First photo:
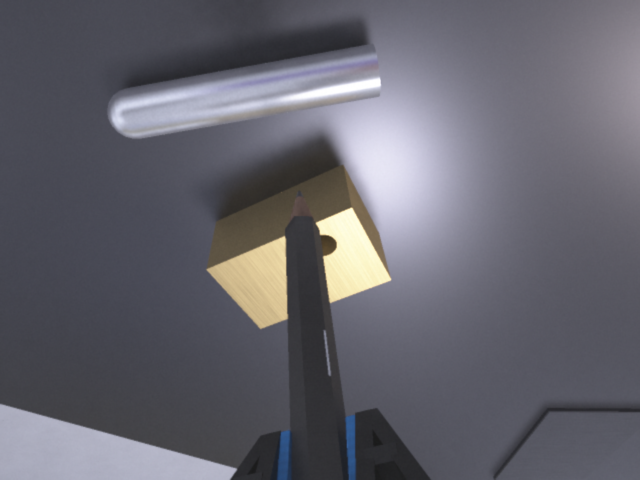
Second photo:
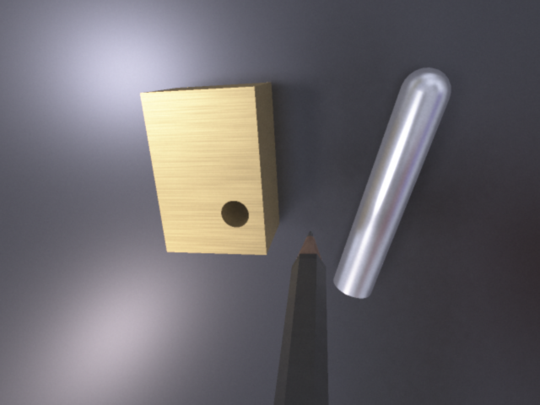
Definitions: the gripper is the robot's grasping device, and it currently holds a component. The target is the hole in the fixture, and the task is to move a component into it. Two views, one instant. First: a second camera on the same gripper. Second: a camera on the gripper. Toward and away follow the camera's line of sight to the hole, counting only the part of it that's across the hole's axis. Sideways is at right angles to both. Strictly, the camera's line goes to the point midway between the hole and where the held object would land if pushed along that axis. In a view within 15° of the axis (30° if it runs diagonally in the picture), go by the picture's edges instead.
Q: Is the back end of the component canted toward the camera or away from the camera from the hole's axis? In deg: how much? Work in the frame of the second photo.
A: away, 1°
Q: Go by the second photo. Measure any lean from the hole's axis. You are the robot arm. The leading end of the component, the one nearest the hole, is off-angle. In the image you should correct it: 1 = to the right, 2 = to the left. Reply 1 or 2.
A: 1
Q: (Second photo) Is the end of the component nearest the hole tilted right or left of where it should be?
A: left
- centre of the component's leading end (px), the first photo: (299, 192)
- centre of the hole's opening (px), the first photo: (323, 245)
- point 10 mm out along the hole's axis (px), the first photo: (324, 263)
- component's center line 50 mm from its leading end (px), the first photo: (307, 295)
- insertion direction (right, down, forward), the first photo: [-0.06, -0.63, 0.77]
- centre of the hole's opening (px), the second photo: (234, 214)
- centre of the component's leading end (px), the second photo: (310, 232)
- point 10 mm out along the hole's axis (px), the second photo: (227, 224)
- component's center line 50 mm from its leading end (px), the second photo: (304, 333)
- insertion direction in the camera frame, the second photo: [0.18, -0.34, 0.92]
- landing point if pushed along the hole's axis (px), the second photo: (311, 226)
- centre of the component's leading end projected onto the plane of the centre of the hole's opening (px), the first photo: (298, 184)
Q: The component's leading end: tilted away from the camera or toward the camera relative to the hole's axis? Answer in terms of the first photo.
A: away
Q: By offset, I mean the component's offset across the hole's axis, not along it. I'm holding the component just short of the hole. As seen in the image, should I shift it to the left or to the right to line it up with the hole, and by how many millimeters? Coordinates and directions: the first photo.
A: To the right, 7 mm
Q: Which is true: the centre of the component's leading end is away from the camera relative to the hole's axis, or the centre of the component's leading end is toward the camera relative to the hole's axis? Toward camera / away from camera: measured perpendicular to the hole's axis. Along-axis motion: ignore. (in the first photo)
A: toward
